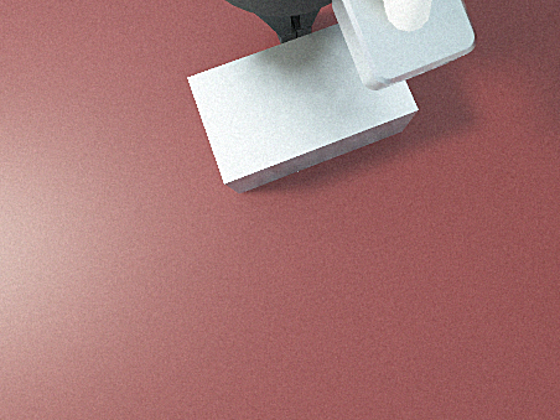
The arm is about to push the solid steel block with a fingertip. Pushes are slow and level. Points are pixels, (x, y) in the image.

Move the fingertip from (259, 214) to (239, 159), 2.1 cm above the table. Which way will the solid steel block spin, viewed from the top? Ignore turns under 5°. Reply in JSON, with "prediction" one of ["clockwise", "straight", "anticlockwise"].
{"prediction": "clockwise"}
